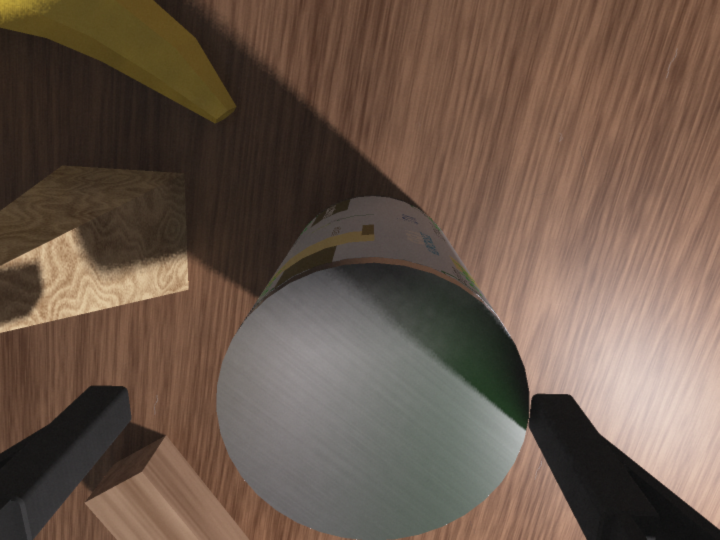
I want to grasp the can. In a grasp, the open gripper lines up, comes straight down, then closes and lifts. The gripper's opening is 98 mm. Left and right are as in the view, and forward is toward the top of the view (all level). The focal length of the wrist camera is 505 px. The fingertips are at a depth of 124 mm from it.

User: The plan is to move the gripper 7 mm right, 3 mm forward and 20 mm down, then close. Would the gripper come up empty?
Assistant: No

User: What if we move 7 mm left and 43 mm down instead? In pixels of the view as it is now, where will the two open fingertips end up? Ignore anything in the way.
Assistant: (169, 334) and (468, 339)

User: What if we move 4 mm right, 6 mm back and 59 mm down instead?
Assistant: (219, 331) and (490, 335)
